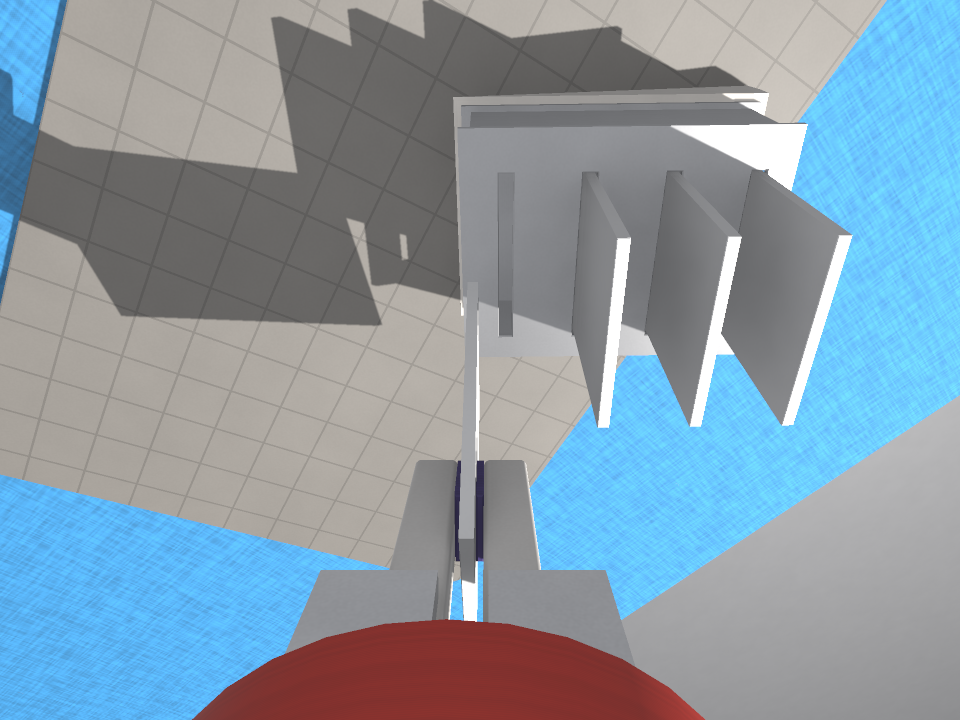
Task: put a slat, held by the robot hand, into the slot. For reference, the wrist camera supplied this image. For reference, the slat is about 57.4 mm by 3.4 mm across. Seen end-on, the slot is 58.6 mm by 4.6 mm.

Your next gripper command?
Swing the slat's rear end 12° closer to the camera, pivoting on its tip. Shift the slat 12 mm right and 29 mm closer to the camera. Then slide it straight in.
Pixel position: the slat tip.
[474, 347]
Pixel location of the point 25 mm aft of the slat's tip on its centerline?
[472, 399]
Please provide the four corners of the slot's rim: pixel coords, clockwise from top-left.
[499, 173], [513, 173], [511, 336], [499, 336]
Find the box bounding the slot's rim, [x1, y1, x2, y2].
[499, 173, 513, 336]
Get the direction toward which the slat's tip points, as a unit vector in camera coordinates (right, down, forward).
[0.00, -0.70, 0.72]
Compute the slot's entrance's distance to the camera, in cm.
21.4 cm
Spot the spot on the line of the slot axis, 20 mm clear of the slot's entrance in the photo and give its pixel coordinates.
[507, 286]
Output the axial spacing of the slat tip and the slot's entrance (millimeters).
8
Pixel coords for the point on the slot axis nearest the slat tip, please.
[506, 270]
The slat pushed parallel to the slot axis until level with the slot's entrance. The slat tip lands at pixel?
[474, 336]
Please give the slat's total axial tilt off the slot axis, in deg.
12
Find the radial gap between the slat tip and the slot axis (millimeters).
31
